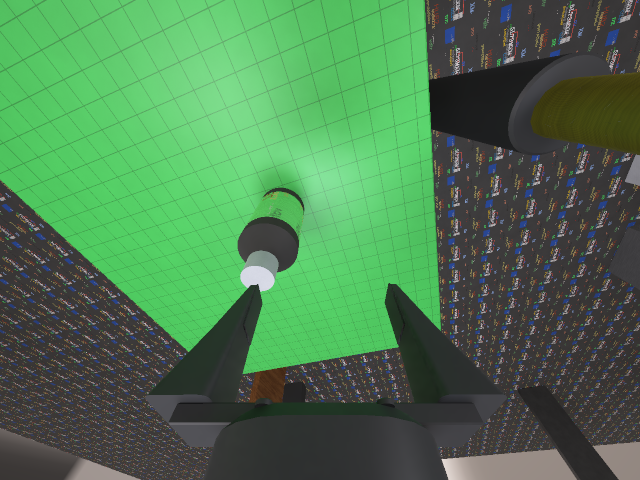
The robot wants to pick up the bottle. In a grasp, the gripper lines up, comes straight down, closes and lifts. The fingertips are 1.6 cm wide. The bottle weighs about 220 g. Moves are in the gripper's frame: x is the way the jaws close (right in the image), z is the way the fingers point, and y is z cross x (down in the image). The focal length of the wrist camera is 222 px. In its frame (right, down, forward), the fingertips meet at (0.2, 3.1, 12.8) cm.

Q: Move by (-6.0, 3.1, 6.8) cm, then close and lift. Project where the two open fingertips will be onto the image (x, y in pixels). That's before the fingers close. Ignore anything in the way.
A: (218, 263) and (297, 262)

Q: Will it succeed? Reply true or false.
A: true

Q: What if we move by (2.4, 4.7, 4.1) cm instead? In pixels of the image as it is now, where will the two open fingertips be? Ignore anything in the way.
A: (308, 297) and (394, 296)

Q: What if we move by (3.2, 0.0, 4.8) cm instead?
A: (317, 247) and (413, 246)

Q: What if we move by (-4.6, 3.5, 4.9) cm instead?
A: (226, 281) and (311, 280)

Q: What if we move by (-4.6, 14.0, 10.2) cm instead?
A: (260, 313) and (315, 313)

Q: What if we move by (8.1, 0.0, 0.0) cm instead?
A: (401, 292) and (529, 292)

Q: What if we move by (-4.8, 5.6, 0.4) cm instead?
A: (208, 346) and (307, 345)

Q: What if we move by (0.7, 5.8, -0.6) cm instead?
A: (282, 360) and (386, 359)

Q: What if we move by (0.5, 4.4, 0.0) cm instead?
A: (277, 340) and (383, 339)
